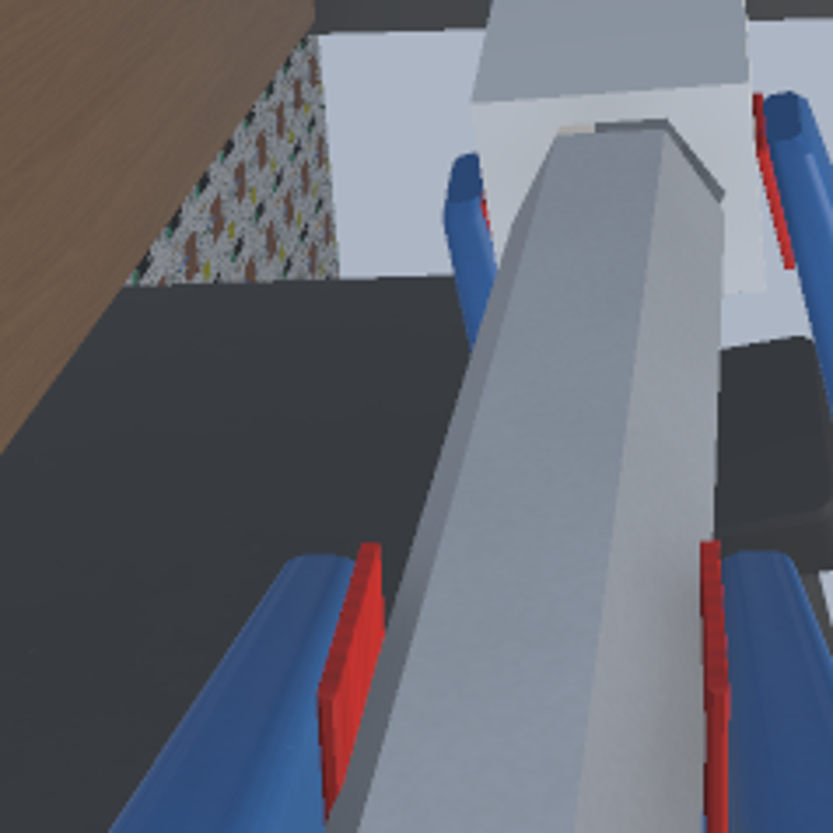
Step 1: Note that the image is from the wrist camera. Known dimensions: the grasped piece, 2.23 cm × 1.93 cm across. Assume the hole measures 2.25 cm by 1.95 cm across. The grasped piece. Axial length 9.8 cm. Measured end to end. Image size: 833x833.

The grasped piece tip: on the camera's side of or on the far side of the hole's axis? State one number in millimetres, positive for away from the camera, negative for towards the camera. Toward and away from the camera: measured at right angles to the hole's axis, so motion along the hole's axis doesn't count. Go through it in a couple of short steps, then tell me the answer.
Tip at (618, 218), hole at (622, 200)
Gap along the axis ≈ 7.1 mm
Pushed straight in, it lands at (620, 183)
Its miss has a component of 17.3 px towards the camera
Scale that way ≈ 7.93 px/mm
Offset = 17.3 / 7.93 = 2.2 mm
Answer: -2.2
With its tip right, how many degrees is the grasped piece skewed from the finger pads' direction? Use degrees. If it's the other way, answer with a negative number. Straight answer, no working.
+3
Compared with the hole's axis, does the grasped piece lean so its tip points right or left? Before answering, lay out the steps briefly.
Tip at (618, 218)
50 mm back along its center line: (572, 480)
If it were straight, that would be at (597, 554)
The difference has a component of 29.4 px left
At about 12.74 px/mm, that's 29.4 / 12.74 = 2.3 mm
Its rear end leans asin(2.3 / 50) = 3° that way, so its tip points right
Answer: Right
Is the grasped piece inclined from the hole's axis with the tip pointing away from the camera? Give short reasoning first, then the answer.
If it were straight, the grasped piece would be seen about 32° from end-on
It's seen about 24° from end-on
Its rear end leans 32 - 24 = 8° towards the camera, so its tip points away from the camera
Answer: Yes
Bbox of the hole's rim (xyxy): [524, 119, 720, 278]
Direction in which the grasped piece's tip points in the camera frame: [0.03, -0.35, 0.93]
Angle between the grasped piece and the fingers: 5°
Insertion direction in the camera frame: [-0.01, -0.48, 0.88]
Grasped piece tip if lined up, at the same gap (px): (620, 236)
